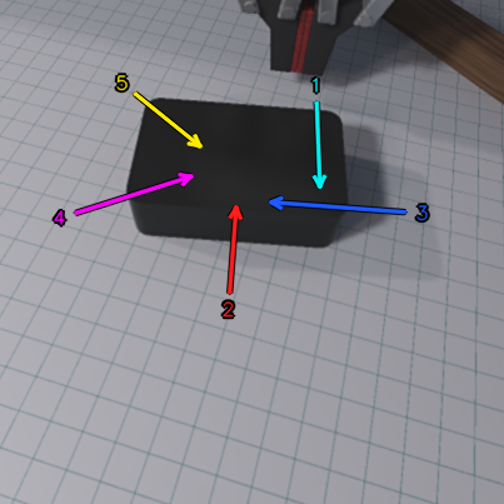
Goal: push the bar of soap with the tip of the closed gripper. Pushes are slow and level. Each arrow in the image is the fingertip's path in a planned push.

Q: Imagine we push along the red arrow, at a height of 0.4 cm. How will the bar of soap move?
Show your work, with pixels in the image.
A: The push goes from [229, 292] to [236, 207].
In the image, it goes mostly up.
The center of mass is at [239, 171]. Projected to the push's height, it's at [238, 182].
The push's line passes through the center of mass.
Pushing up, through the center of mass, slides it with almost no turn.
Answer: It slides along with almost no turn.
